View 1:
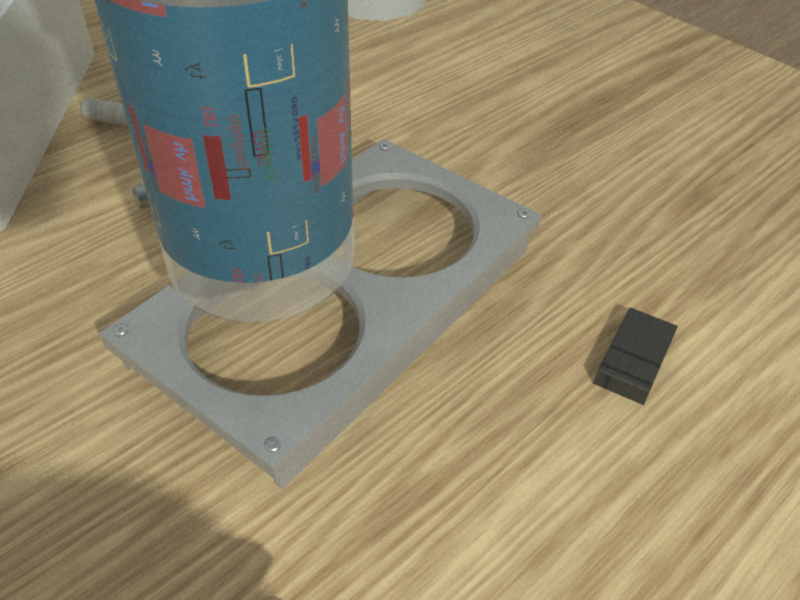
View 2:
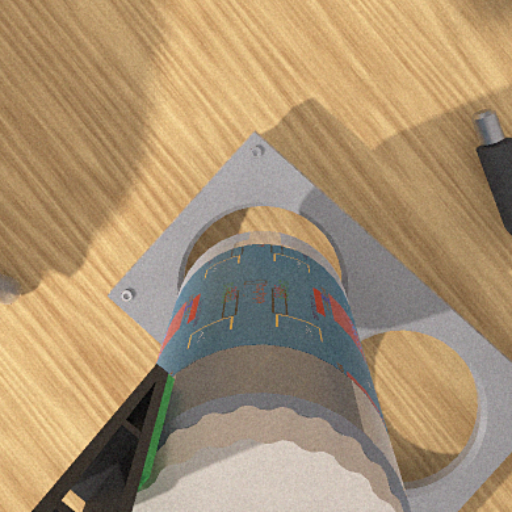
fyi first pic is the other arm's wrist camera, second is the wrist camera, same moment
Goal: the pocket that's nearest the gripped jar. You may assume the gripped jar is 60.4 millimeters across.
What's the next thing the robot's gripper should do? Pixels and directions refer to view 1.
It's lined up and straight, so slide it straight in.
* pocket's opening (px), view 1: (272, 321)
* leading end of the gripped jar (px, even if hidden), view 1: (262, 258)
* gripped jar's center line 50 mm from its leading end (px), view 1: (244, 128)
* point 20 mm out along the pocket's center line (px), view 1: (267, 281)
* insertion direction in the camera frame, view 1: [-0.03, 0.69, 0.72]
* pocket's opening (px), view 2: (262, 287)
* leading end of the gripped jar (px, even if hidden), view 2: (262, 315)
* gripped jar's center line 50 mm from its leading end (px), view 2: (261, 379)
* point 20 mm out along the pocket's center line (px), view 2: (262, 305)
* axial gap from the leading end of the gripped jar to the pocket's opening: 31 mm
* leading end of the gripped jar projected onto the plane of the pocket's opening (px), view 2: (262, 286)
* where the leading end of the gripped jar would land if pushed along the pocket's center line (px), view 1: (271, 321)
